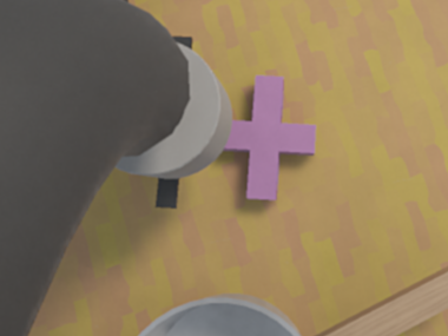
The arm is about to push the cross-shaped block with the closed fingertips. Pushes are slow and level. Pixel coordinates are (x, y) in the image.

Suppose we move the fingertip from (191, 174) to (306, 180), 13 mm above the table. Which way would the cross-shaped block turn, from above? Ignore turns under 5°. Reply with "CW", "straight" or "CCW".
CCW
